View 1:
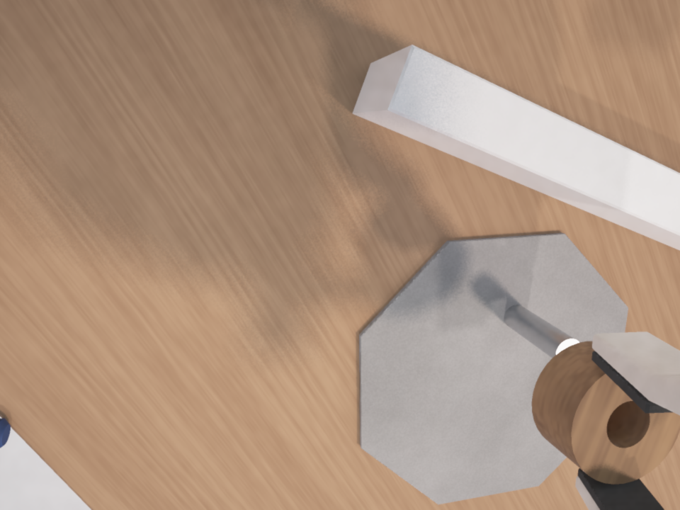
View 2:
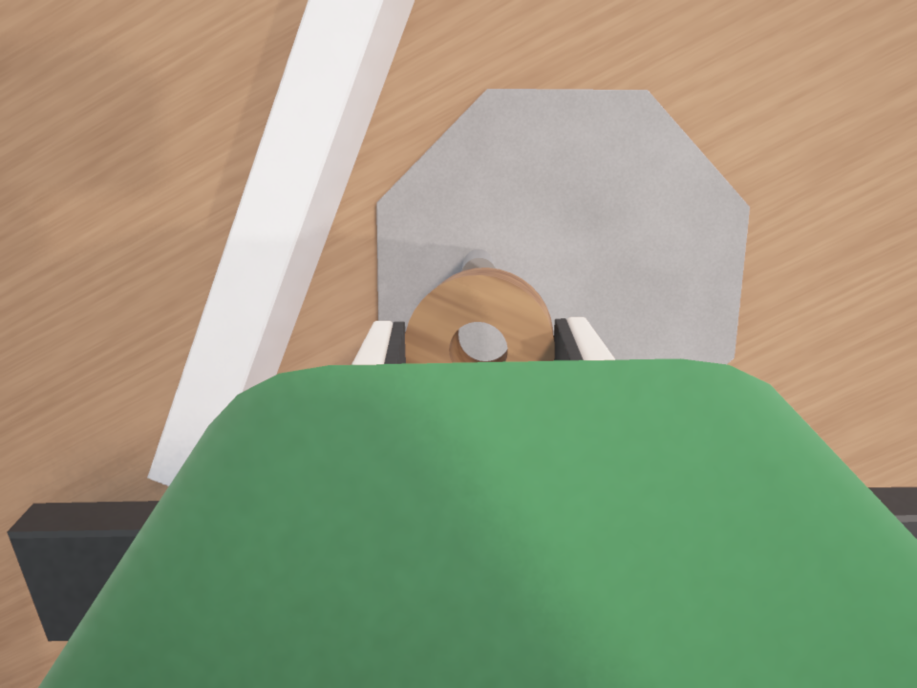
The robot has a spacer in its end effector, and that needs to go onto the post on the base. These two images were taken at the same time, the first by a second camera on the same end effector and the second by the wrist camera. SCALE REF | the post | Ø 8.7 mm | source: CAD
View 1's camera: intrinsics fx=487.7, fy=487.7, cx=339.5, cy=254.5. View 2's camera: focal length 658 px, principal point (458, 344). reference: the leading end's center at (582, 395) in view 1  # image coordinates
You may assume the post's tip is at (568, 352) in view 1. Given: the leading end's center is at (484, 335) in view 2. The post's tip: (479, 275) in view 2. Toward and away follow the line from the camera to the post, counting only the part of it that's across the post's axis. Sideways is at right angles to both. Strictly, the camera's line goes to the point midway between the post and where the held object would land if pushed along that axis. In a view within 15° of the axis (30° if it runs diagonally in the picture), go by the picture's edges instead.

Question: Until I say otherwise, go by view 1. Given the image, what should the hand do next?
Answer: Tilt the spacer's rear end 4° toward the bottom of the picture and 4° away from the viewer, pivoting on its leading end. Move the spacer 8 mm toward the top of the picture and 8 mm away from the viewer. Then guide it straight on.
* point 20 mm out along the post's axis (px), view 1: (618, 385)
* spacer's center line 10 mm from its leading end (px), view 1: (611, 413)
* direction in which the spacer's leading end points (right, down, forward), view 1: [-0.21, -0.15, 0.97]
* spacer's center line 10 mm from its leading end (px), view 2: (480, 345)
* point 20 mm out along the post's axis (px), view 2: (479, 286)
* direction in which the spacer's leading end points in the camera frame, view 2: [0.12, -0.21, 0.97]
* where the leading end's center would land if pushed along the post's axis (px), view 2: (483, 319)
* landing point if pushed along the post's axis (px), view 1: (536, 360)

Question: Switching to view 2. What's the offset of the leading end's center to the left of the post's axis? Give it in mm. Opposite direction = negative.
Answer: -1
